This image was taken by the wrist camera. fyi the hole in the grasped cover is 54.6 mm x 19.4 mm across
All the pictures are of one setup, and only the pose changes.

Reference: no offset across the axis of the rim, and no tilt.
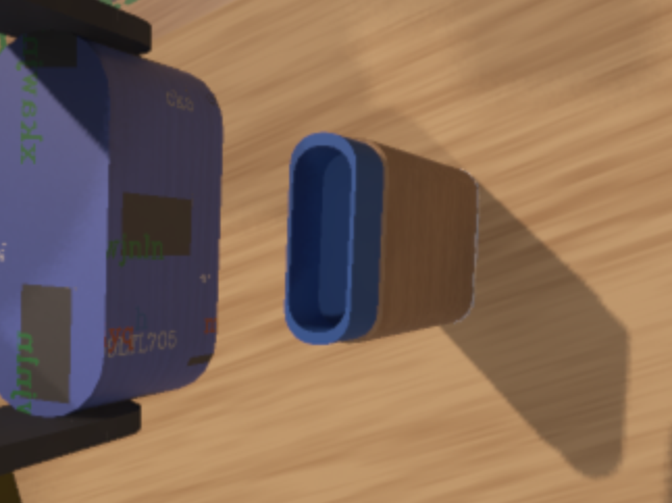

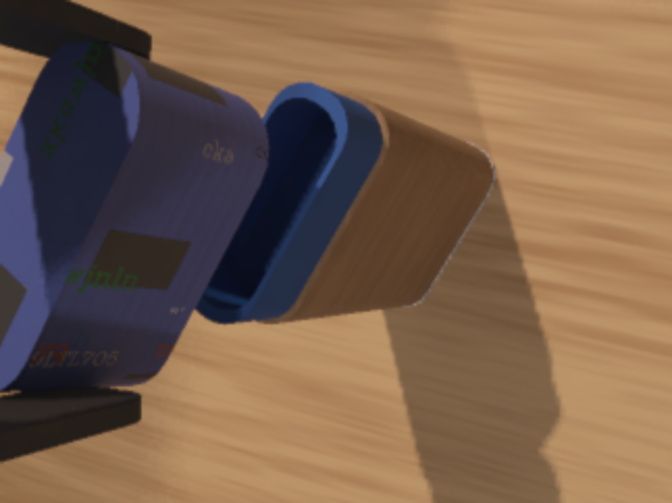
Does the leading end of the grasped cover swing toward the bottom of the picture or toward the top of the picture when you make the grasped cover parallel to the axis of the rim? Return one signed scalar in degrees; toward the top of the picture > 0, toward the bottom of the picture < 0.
5

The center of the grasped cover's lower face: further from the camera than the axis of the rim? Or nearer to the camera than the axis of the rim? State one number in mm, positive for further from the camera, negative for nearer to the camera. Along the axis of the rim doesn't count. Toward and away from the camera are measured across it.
6.6

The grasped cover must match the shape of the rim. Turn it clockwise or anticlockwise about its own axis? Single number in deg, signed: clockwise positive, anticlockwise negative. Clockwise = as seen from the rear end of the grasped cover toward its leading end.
1

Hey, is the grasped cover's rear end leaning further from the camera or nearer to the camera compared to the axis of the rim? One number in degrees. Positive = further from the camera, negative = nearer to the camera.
8

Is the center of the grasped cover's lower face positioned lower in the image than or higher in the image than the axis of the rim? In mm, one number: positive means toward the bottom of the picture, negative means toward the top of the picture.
8.0

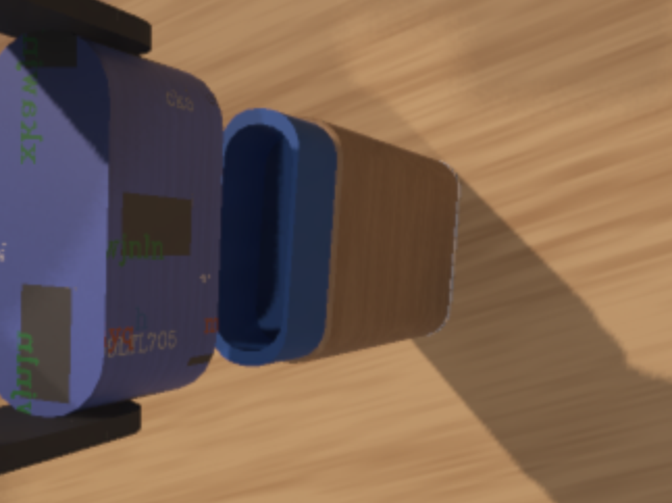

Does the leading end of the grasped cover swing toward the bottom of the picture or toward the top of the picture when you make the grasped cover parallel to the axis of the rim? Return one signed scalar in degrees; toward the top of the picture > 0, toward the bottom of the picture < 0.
0

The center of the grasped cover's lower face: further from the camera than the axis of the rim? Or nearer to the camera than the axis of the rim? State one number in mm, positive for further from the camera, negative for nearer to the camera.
4.9

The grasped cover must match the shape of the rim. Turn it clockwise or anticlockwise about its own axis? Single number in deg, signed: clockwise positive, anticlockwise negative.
2

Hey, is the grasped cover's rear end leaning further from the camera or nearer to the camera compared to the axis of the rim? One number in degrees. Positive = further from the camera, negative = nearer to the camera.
0

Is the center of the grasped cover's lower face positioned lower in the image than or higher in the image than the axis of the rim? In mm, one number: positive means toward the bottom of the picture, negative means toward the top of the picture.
-0.4

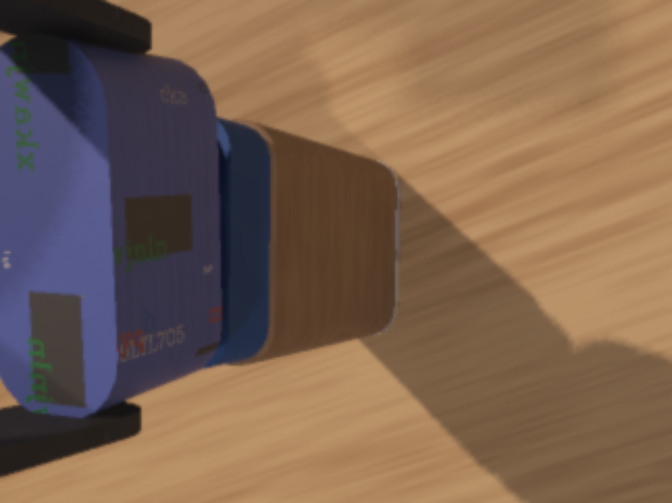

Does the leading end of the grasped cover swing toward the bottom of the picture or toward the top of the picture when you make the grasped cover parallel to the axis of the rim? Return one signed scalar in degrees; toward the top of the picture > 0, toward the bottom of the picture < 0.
-6

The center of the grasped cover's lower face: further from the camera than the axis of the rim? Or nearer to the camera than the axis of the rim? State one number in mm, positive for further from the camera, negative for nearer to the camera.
-6.1

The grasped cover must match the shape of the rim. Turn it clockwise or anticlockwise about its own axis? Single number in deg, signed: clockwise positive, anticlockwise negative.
-2

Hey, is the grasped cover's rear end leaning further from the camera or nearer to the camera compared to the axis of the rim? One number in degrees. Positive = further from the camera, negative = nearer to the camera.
1

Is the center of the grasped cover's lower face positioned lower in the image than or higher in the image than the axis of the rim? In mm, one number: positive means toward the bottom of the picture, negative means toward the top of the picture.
-3.8

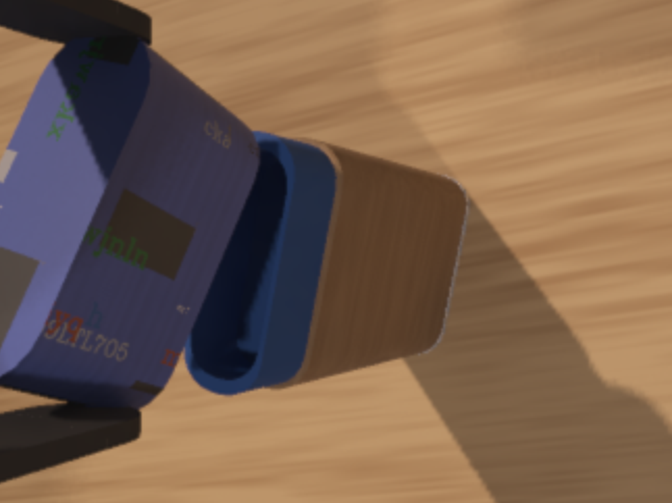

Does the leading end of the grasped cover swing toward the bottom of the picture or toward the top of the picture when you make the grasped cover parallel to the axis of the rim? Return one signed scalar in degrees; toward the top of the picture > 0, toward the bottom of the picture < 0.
18

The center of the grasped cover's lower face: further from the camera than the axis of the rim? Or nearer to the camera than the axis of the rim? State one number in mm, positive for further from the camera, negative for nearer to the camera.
4.4

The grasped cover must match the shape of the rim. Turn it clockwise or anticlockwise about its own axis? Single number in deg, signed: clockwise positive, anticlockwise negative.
-3

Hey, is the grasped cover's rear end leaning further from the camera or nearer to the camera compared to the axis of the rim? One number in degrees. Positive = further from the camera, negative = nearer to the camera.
3

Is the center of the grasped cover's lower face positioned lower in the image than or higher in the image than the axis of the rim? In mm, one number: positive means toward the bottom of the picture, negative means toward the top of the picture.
-0.9

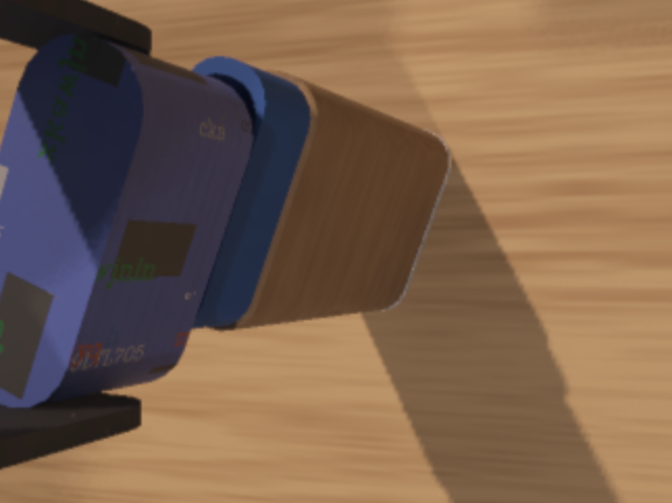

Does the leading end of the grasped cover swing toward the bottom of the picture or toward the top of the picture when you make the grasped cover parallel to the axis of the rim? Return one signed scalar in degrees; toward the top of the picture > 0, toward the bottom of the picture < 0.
0

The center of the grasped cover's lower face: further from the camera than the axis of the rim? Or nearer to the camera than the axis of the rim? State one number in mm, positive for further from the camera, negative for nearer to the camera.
1.7

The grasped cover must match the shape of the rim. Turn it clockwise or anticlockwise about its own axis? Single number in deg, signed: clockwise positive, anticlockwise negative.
-1

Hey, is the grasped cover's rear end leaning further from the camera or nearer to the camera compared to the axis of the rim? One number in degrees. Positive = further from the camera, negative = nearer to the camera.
0

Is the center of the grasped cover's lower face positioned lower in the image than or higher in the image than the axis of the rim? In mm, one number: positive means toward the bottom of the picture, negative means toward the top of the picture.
7.0

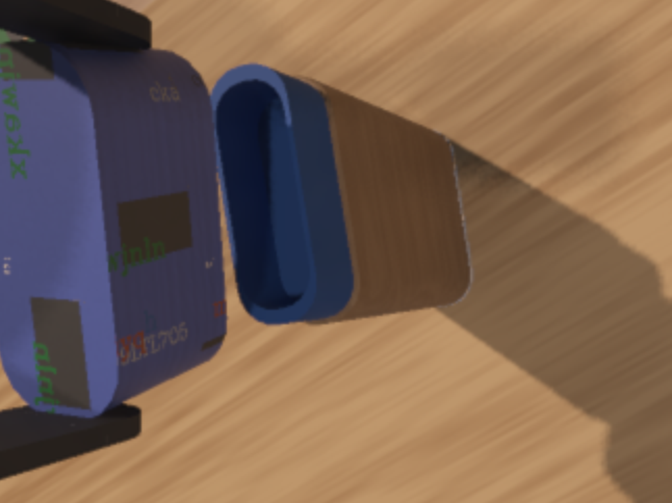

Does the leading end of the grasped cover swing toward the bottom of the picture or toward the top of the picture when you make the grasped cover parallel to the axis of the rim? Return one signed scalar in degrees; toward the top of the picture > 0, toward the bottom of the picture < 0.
-10

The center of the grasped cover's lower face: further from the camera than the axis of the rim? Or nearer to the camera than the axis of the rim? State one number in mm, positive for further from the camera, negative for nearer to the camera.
7.0

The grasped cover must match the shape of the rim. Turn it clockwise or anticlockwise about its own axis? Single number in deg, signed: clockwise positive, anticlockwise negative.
-13

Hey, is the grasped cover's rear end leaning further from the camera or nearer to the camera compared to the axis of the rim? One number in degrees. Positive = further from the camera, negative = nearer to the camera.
0

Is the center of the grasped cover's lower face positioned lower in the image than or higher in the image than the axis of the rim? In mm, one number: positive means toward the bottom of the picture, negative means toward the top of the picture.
5.8

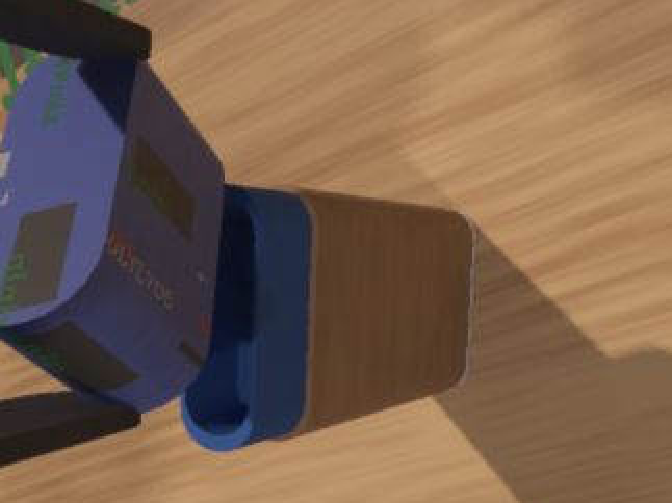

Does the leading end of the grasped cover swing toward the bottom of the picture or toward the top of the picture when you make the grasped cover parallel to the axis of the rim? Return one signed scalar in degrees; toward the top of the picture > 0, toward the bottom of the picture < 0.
33

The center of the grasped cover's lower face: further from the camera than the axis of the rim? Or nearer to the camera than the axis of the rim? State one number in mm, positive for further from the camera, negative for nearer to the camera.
0.3

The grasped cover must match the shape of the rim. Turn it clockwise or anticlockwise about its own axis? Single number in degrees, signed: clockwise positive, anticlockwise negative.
20

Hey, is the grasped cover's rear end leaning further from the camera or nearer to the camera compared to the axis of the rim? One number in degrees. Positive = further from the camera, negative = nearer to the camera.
-7

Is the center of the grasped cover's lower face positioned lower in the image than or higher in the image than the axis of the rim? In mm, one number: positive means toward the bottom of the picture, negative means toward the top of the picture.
-9.7
